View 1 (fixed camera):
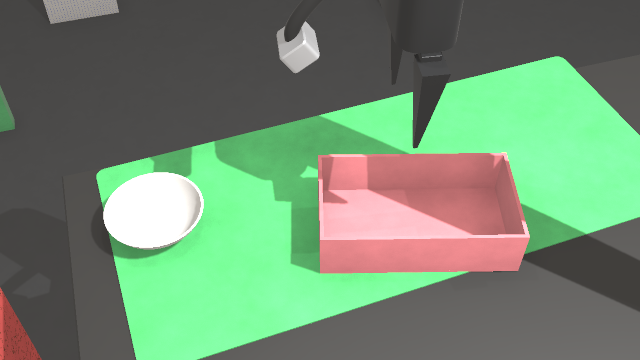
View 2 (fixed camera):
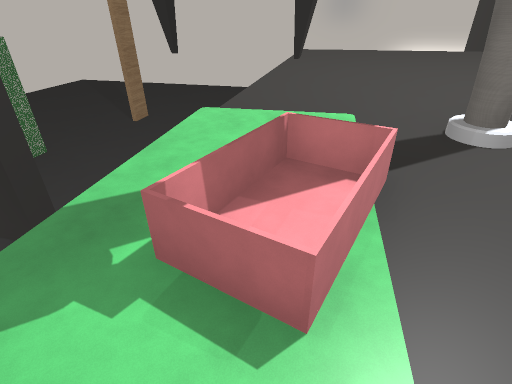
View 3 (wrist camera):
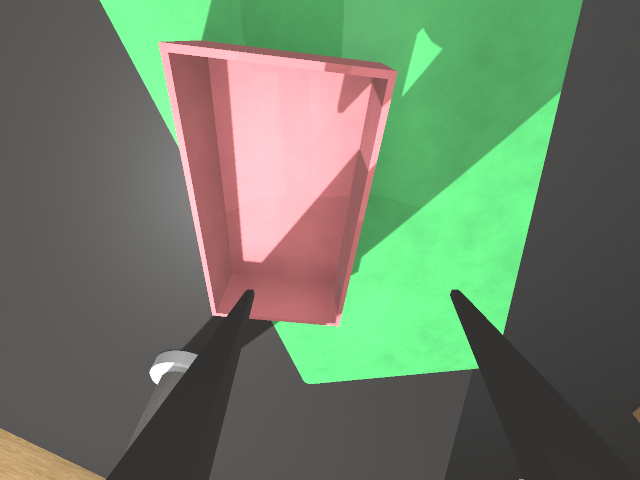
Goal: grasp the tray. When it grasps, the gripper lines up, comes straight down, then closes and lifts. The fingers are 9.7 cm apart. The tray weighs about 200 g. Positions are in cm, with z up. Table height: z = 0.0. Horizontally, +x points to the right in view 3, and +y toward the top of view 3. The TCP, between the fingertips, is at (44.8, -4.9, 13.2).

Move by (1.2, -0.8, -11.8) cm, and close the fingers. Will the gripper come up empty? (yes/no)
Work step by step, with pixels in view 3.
Open fingertips: (299, 197) and (413, 195)
Their height above the table: 1.4 cm
Way in: clear.
The fingers overlap it by 4.5 cm from their tips.
Width at the pads: 0.5 cm
Once gripped, the pads press on it head-on.
Weight: about 200 g
Center of mass: (284, 204), 6.0 cm horizontally from the middle of where it's gripped
The pads can hold that.
Answer: no

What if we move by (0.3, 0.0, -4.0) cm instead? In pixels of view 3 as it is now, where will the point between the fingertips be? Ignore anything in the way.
(352, 243)

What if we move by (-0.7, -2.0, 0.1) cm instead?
(335, 318)

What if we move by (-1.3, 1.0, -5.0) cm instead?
(326, 220)

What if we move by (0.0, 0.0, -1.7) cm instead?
(349, 268)

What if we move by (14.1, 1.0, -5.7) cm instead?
(570, 217)

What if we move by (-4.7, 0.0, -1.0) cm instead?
(260, 275)

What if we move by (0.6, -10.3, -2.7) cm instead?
(347, 358)
